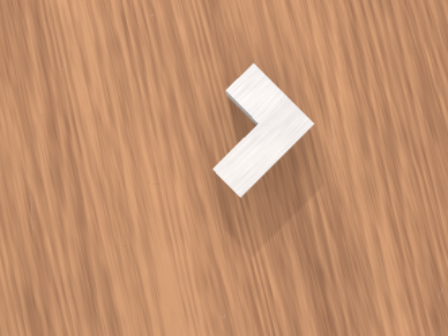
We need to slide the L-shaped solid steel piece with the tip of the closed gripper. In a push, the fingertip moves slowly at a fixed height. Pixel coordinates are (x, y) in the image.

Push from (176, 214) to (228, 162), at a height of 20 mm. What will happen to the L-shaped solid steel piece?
It slides along with almost no turn.
